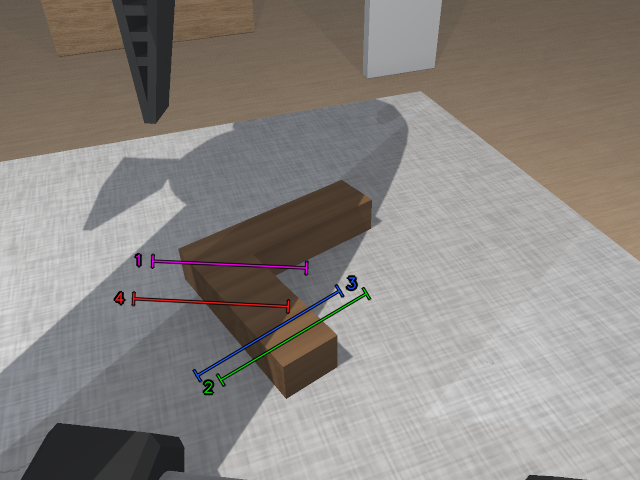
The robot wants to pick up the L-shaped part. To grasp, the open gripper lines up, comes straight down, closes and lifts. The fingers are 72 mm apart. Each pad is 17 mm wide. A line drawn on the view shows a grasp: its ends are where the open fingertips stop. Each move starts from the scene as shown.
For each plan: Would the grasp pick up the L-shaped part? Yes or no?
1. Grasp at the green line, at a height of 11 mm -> Yes
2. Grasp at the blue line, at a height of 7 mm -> Yes
